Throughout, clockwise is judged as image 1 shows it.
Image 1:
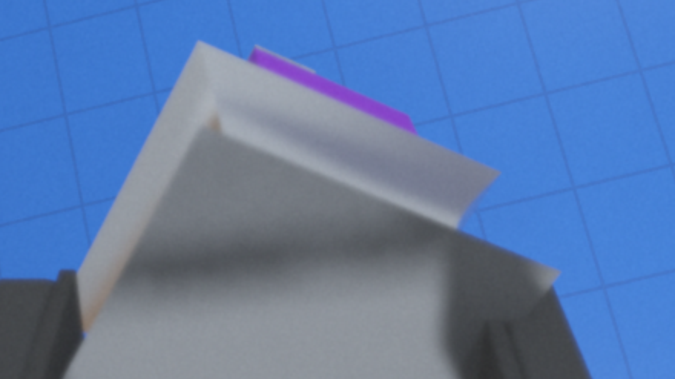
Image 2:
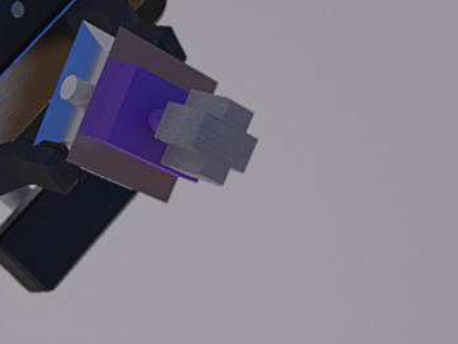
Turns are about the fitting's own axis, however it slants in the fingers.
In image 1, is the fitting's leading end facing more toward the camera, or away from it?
Away
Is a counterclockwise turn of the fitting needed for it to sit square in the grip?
Yes
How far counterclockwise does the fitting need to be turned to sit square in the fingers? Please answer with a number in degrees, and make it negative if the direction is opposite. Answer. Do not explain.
+27
